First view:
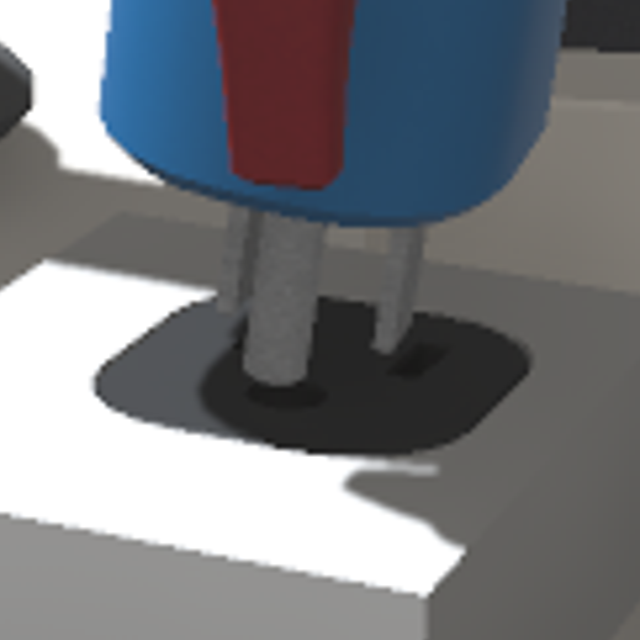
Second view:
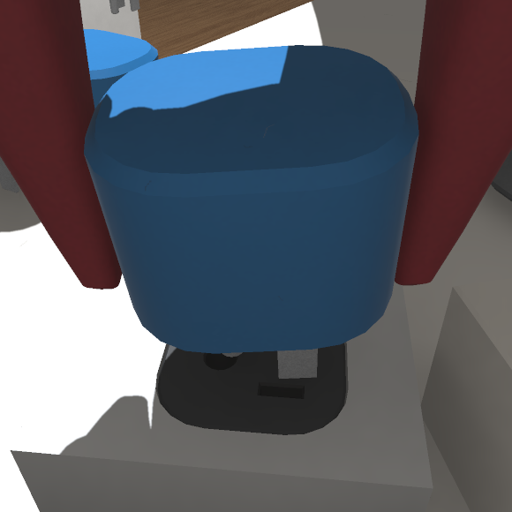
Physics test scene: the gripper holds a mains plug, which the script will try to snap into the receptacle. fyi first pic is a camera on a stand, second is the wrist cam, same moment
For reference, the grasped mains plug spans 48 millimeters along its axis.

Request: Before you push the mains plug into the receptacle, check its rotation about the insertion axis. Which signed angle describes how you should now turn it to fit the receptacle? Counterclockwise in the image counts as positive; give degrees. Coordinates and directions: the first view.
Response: -6°
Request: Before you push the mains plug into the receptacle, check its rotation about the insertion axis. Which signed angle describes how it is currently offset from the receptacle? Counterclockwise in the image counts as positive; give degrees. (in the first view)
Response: +6°
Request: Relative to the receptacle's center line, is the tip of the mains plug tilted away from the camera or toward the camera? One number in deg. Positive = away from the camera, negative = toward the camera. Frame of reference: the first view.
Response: +4
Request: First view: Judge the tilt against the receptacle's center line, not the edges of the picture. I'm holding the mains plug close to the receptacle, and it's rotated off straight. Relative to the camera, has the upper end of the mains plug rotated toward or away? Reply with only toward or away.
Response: toward
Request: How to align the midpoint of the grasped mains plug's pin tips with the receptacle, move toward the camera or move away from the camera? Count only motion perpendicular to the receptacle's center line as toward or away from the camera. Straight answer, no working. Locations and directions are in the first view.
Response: Toward
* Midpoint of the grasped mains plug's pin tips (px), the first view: [295, 345]
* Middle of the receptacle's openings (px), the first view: [316, 368]
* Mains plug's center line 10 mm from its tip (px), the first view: [312, 226]
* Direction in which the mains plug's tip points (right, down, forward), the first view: [-0.13, 0.93, 0.34]
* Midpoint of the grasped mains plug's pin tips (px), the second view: [265, 346]
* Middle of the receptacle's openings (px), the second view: [254, 359]
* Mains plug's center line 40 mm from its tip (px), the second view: [252, 155]
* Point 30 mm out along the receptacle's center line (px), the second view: [251, 214]
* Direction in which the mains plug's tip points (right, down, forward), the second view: [0.07, 0.70, 0.71]
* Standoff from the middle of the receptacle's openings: 0.8 mm
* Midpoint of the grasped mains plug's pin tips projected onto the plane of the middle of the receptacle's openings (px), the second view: [265, 349]
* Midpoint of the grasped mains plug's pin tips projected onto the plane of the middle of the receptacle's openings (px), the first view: [295, 355]
